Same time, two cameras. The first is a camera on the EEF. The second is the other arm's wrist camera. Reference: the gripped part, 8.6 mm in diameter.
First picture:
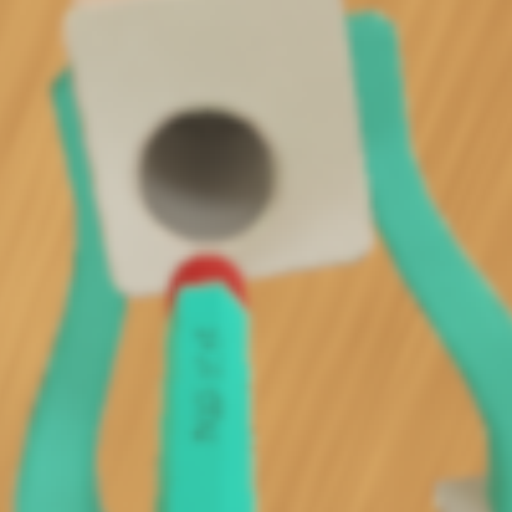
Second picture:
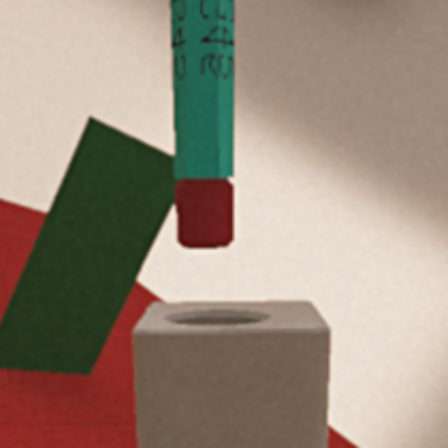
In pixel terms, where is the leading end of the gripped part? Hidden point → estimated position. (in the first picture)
[206, 287]
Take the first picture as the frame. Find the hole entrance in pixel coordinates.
[206, 180]
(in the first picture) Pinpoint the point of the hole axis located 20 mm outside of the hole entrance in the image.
[205, 237]
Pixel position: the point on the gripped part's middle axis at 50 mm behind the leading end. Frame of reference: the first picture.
[204, 487]
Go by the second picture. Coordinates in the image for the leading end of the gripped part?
[205, 247]
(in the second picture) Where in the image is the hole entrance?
[216, 317]
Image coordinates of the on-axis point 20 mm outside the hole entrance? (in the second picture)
[215, 185]
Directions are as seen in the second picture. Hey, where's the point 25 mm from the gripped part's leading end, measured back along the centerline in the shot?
[203, 57]
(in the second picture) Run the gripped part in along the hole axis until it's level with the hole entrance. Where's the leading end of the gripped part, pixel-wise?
[206, 325]
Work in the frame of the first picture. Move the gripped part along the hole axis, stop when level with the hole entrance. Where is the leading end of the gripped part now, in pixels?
[207, 253]
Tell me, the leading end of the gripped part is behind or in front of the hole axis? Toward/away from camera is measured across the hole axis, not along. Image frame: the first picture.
behind
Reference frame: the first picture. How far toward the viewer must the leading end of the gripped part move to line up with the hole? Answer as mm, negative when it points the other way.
8.6
